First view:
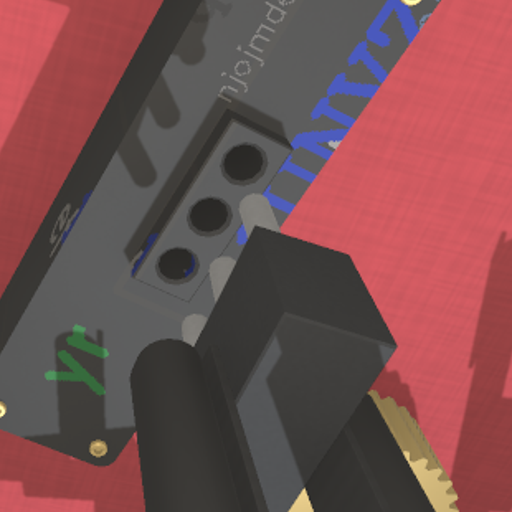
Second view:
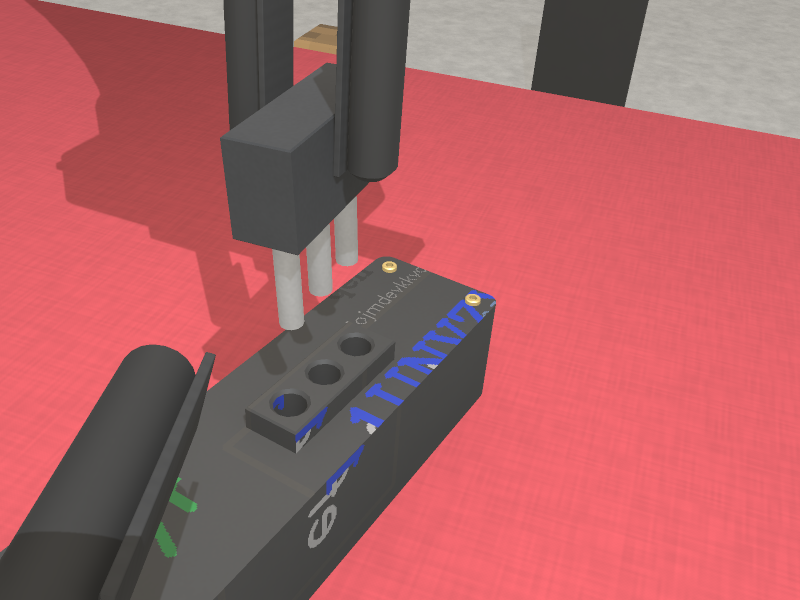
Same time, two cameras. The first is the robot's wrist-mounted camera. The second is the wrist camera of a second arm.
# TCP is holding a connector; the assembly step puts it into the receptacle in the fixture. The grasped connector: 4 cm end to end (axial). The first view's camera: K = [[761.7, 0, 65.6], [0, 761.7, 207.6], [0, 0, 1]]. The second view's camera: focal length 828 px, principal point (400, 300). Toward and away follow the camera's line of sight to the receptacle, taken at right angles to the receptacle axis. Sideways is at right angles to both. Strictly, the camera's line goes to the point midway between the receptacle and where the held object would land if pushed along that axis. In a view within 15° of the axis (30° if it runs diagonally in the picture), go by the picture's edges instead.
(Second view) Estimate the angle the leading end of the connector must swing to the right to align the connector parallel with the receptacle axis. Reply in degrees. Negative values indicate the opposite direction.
-3
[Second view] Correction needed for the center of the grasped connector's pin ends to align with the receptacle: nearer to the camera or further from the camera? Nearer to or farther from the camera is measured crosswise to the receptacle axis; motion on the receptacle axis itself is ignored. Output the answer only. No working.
Nearer
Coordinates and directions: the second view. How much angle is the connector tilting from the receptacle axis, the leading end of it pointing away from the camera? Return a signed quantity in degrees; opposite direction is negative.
1
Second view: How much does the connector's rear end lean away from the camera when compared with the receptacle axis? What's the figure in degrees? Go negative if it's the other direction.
-1
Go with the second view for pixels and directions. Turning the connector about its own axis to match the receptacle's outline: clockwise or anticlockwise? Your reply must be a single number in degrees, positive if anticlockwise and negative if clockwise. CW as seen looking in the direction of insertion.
-9
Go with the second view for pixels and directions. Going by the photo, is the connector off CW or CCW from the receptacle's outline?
It's off 9° CCW.
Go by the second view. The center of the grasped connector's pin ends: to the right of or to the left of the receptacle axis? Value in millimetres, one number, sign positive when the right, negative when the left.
-0.9
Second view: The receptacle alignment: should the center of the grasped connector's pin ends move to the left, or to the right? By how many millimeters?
0.9 mm right
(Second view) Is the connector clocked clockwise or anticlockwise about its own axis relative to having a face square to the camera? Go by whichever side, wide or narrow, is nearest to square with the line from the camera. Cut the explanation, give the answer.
Clockwise
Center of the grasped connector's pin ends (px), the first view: (223, 268)
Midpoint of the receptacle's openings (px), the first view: (209, 216)
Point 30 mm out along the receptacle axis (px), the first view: (240, 305)
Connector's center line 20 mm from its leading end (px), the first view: (241, 344)
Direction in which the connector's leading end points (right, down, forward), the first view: [0.06, -0.46, 0.89]
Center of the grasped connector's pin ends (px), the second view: (320, 289)
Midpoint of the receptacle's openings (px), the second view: (324, 371)
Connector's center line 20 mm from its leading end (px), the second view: (316, 203)
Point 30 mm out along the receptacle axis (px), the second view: (325, 254)
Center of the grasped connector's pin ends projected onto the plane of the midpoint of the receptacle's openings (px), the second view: (320, 368)
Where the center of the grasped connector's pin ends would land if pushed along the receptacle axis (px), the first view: (204, 211)
